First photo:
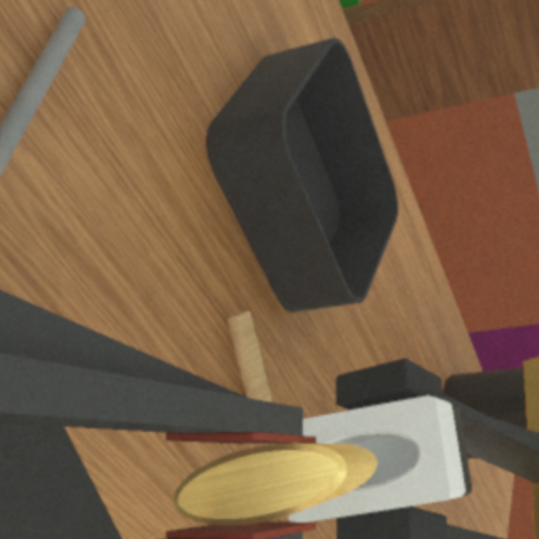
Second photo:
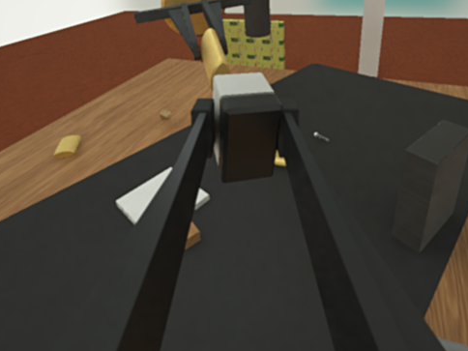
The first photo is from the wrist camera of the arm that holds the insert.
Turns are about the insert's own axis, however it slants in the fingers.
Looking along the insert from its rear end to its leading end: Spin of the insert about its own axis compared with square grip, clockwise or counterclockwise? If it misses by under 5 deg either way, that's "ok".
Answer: Counterclockwise
